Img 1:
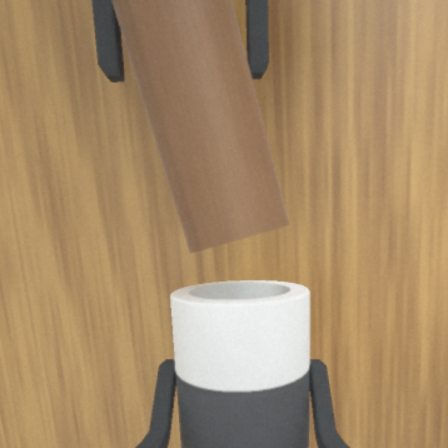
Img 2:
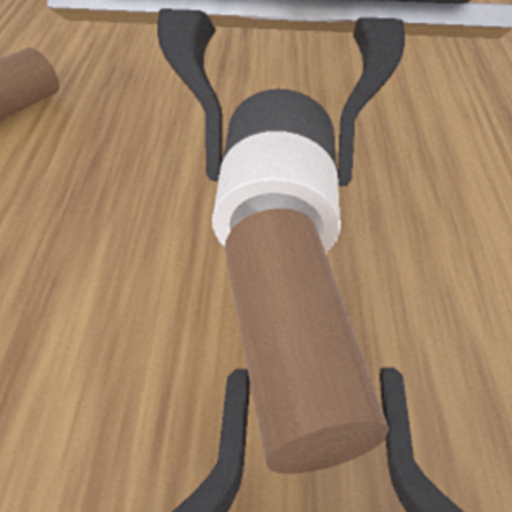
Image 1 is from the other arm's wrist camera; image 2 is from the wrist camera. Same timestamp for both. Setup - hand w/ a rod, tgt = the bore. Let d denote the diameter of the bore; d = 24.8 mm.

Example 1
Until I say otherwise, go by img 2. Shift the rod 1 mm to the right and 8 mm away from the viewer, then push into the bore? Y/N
No. Tilt the rod's back end 14° to the left, pivoting on its tip. Then make that move, and push it straight in.
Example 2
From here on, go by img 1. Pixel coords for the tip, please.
[239, 238]
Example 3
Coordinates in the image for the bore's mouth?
[239, 290]
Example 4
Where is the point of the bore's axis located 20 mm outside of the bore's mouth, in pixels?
[237, 205]
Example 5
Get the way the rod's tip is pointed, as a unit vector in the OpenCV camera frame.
[0.27, 0.95, 0.17]
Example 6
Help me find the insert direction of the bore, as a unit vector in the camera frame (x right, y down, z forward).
[0.03, 0.98, 0.19]
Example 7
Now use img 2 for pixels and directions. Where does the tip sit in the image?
[272, 243]
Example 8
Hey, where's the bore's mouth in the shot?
[276, 228]
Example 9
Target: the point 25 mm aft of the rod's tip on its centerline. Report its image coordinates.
[296, 331]
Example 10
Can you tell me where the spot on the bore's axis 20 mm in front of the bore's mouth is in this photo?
[273, 288]
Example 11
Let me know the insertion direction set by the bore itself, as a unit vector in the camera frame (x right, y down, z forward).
[-0.01, -0.79, 0.61]
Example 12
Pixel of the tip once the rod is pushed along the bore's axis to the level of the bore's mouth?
[274, 206]
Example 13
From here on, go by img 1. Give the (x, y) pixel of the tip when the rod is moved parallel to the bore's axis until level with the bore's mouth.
[241, 295]
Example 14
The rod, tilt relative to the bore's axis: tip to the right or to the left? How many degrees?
14° right
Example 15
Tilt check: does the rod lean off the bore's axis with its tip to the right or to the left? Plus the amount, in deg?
14° right
